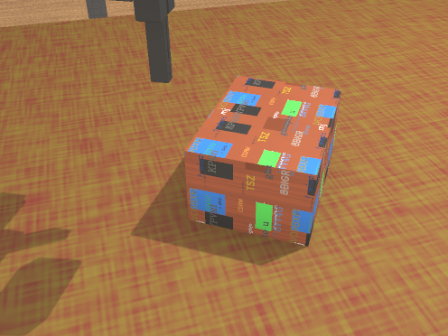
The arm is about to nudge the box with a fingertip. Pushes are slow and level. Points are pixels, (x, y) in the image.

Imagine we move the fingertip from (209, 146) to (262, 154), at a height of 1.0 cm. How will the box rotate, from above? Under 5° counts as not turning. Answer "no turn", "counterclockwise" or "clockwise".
clockwise
